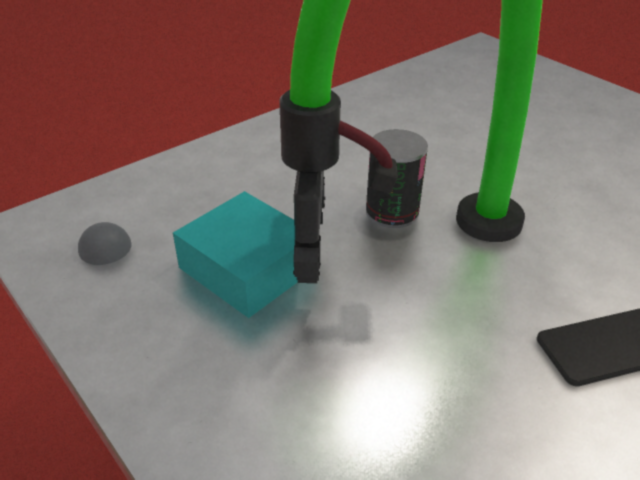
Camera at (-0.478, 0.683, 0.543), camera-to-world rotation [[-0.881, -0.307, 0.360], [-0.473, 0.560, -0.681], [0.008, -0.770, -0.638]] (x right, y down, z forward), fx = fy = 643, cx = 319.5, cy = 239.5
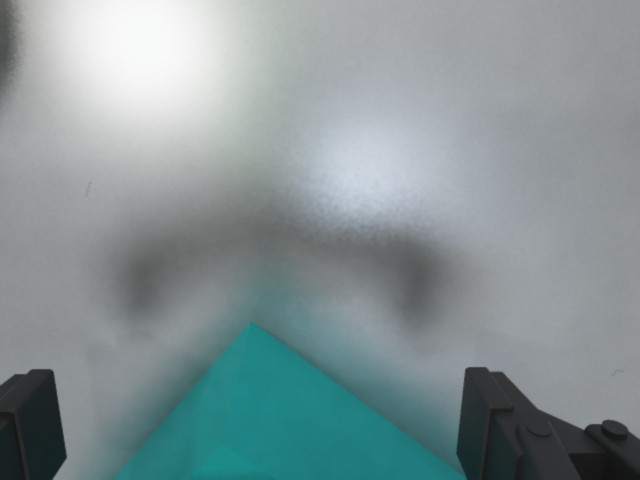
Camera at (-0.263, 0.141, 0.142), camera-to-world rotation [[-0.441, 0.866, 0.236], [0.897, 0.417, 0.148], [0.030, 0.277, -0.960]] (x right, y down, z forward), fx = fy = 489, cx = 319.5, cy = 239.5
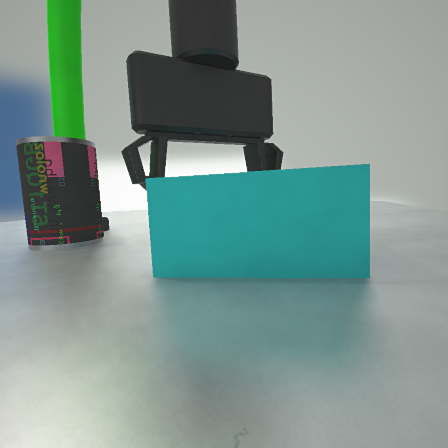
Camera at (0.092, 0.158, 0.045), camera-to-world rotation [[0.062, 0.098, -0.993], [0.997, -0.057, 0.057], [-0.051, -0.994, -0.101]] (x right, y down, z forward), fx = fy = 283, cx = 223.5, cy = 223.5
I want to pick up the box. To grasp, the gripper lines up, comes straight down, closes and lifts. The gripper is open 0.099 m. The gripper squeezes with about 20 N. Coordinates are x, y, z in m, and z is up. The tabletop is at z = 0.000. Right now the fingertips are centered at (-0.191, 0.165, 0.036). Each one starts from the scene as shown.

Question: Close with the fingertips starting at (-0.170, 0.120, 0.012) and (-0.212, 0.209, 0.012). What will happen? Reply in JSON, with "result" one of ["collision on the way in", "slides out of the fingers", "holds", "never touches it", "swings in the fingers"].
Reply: {"result": "slides out of the fingers"}

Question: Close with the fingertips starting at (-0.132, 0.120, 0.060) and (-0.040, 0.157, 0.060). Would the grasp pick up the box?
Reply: No

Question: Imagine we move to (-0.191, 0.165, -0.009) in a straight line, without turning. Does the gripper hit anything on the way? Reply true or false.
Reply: true
